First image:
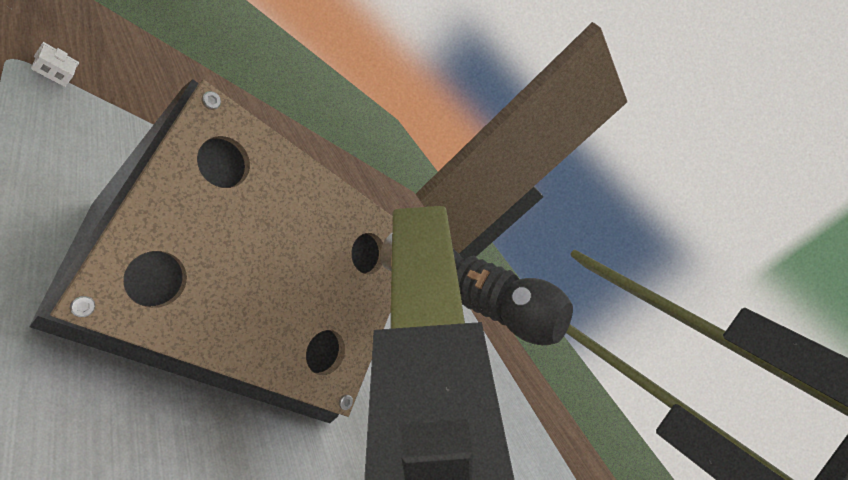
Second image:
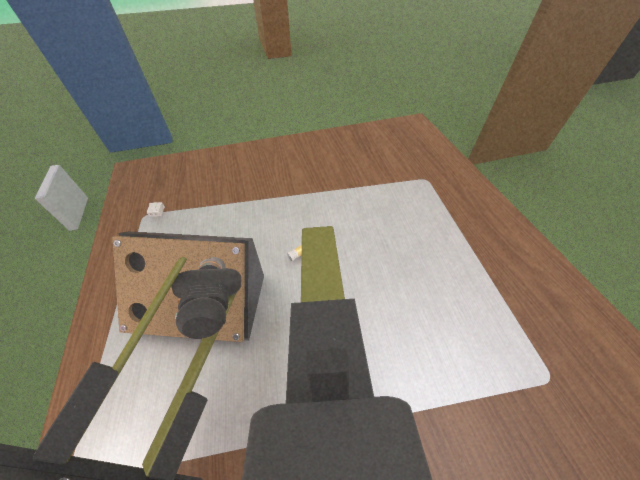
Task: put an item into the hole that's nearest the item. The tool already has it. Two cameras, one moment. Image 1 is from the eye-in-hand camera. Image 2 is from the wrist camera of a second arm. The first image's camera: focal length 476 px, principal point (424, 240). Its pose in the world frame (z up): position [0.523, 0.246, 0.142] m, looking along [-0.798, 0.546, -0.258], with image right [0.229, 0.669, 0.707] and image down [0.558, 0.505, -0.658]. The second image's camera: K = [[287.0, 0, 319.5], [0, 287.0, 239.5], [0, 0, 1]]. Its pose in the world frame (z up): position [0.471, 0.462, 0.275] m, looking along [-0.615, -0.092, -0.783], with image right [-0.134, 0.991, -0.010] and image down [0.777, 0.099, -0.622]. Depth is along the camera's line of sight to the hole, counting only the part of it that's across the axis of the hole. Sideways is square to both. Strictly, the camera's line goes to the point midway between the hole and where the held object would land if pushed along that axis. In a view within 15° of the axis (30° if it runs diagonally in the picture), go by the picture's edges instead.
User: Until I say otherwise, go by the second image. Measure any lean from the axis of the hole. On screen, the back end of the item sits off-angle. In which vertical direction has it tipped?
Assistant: Down
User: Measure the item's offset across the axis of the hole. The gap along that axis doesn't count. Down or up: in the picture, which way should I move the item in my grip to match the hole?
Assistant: down
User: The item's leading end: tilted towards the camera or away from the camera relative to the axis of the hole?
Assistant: away
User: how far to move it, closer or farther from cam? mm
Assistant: farther, 4 mm
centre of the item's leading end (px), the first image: (393, 249)
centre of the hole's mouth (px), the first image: (368, 253)
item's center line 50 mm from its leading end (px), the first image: (491, 291)
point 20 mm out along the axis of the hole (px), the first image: (396, 254)
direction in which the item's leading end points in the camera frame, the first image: [-0.78, -0.31, 0.55]
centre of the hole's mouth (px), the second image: (215, 267)
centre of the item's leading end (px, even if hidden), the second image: (210, 268)
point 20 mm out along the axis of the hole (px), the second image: (204, 274)
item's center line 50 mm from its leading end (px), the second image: (204, 300)
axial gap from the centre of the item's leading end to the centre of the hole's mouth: 14 mm
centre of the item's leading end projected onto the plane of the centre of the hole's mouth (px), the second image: (217, 264)
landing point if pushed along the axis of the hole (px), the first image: (375, 249)
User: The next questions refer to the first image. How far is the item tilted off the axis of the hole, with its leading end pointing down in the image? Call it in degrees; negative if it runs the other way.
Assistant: -18
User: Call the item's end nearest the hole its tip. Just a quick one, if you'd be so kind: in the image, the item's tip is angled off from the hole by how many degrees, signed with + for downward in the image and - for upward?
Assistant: -18°
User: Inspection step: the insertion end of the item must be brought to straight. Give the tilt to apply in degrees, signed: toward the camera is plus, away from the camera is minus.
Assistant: -13°
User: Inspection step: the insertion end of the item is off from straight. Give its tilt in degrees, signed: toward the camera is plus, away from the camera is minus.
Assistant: 13°
